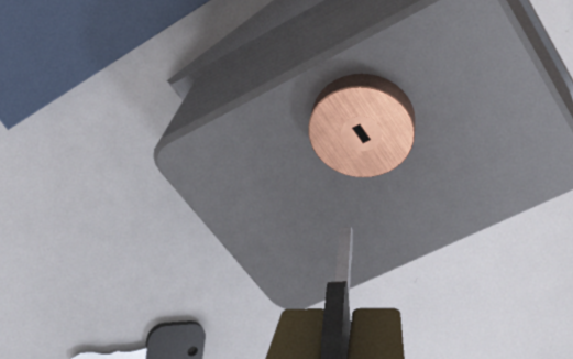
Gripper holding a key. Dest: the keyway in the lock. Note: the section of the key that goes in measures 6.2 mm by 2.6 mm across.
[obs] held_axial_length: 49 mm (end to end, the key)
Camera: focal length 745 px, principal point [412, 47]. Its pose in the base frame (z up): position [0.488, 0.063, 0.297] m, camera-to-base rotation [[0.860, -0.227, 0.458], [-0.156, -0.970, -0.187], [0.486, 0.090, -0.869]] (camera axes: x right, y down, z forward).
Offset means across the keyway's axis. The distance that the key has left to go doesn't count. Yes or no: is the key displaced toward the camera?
Yes
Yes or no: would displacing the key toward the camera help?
No
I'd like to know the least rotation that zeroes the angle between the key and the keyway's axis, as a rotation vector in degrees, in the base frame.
[1, -3, 0]
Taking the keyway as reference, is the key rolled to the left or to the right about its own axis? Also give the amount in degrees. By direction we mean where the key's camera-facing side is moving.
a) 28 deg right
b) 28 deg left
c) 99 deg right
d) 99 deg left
a
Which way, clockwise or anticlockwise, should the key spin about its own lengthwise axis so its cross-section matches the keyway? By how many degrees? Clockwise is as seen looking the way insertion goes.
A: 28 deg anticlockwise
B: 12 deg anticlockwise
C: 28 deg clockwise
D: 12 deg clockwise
A
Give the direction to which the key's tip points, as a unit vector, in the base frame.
[0.48, 0.22, -0.85]
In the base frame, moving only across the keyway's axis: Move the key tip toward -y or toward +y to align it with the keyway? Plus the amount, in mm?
-y, 2 mm
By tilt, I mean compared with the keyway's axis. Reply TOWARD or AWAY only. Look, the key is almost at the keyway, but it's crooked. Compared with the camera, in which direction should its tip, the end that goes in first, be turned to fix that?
TOWARD
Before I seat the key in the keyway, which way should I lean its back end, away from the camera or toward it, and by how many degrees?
Away from the camera, by 2 degrees.
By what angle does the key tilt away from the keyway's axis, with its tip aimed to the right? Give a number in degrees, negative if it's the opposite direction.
-3
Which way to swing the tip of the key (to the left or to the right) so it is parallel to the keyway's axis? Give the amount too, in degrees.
Right, 3 deg
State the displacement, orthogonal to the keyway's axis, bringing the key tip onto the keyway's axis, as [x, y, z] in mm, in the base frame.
[-0.2, -2.3, -0.8]
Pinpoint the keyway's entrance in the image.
[361, 133]
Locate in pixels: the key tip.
[346, 230]
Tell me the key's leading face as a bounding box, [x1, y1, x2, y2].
[340, 227, 352, 234]
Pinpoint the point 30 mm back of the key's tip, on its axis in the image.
[340, 323]
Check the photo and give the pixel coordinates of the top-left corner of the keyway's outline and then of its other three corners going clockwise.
[351, 127], [359, 123], [371, 139], [362, 143]
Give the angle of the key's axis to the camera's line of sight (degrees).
37 deg
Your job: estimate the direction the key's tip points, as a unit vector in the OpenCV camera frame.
[-0.04, -0.40, 0.92]
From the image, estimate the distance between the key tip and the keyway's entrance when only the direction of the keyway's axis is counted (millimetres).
48 mm
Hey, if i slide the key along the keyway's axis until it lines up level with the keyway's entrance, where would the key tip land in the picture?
[361, 126]
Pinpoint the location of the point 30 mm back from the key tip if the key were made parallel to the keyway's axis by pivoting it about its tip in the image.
[332, 326]
